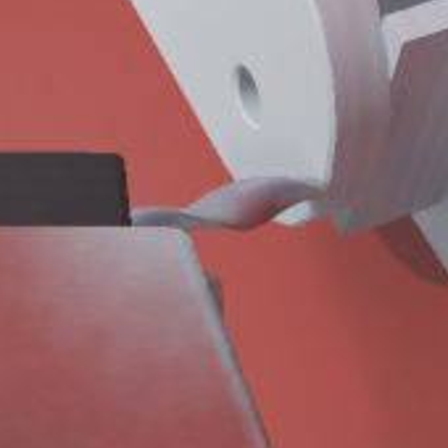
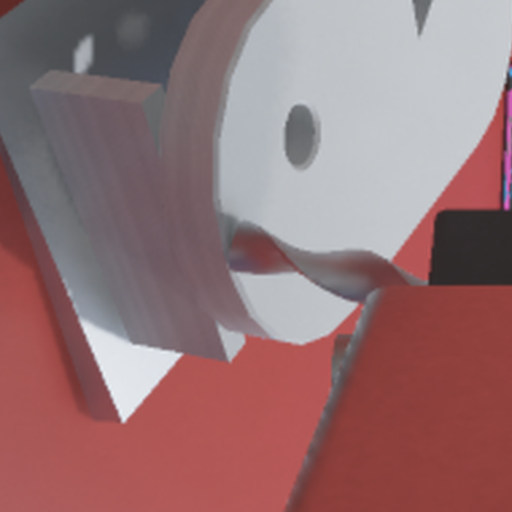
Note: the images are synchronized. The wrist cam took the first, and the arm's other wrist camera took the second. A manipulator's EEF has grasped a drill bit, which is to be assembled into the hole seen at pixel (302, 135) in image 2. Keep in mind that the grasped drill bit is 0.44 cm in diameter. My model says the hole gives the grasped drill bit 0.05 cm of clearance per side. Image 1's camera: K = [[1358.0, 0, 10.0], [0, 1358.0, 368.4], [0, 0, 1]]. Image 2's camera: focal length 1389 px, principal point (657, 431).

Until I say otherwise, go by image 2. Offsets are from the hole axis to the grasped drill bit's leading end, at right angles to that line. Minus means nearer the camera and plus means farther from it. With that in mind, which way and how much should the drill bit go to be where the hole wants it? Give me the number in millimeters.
+9 mm
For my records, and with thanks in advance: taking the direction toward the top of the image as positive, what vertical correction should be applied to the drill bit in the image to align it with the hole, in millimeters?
+10 mm
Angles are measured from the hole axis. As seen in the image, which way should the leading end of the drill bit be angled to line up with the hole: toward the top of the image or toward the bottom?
bottom
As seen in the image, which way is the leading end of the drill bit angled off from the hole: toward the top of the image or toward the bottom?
top
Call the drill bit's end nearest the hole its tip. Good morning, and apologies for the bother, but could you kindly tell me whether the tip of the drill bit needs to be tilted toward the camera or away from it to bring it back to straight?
Away
